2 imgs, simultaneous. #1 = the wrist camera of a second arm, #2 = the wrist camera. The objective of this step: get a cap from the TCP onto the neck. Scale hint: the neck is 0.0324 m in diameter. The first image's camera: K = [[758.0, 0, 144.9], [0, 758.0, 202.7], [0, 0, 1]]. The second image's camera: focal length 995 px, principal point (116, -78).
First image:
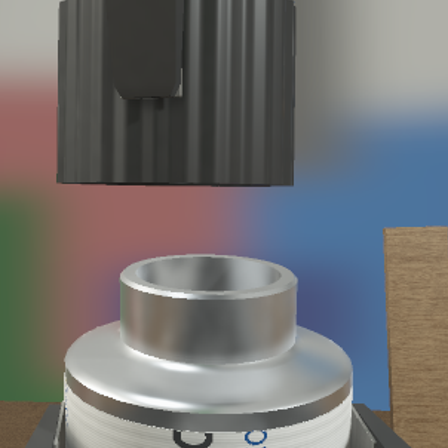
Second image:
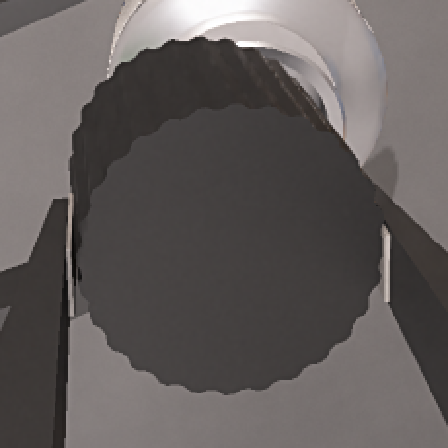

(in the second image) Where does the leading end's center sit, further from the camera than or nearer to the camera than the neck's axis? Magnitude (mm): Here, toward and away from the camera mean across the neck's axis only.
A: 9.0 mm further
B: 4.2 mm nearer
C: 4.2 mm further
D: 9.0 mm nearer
B

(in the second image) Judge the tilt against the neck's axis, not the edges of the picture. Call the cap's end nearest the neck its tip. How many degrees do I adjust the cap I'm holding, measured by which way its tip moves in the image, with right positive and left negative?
8°

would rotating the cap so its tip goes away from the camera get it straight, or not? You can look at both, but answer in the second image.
no

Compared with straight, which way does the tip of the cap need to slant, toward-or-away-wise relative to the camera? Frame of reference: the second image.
Toward the camera

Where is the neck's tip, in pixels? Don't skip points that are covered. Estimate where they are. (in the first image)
(207, 272)

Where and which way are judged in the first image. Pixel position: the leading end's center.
(174, 184)

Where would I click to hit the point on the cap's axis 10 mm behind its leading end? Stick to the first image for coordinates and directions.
(175, 125)

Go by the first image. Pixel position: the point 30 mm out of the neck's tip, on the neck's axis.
(210, 107)

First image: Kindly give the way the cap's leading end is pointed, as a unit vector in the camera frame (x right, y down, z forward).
[-0.01, 1.00, 0.01]

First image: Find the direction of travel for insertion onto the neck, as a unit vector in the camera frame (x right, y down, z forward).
[0.00, 0.99, 0.15]

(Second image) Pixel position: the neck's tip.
(252, 131)

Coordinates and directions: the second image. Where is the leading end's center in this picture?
(196, 159)

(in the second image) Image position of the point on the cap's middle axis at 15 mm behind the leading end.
(213, 202)

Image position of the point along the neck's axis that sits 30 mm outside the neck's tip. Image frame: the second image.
(268, 219)

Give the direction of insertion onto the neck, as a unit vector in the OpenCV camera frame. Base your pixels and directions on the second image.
[0.06, -0.22, 0.97]

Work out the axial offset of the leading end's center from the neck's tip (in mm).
17.2

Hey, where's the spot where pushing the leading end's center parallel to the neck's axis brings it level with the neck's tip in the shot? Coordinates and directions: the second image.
(194, 114)

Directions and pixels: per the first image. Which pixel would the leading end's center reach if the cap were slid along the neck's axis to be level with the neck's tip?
(173, 283)
